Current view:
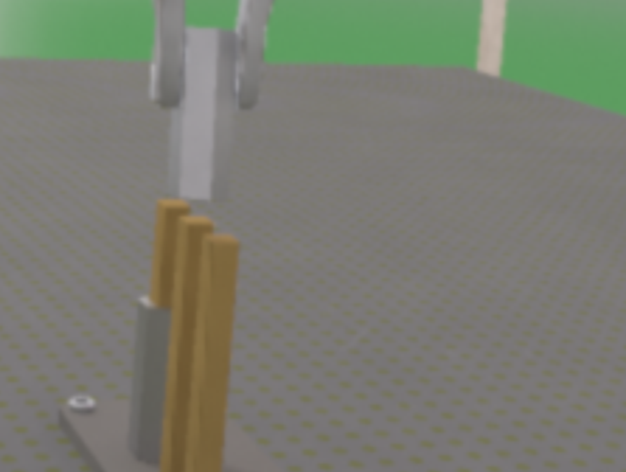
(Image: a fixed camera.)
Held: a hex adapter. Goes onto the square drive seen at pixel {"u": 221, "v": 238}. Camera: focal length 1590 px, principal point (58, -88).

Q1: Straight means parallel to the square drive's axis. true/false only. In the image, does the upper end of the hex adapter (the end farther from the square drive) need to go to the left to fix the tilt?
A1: false
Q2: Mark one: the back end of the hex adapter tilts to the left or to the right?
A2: left
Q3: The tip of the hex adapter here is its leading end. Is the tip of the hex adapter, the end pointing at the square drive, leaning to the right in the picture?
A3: Yes
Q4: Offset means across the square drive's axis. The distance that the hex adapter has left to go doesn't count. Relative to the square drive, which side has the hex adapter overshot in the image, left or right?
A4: Left
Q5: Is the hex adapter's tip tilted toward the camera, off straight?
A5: Yes.
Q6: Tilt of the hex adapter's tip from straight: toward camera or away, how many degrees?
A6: Toward, 7°
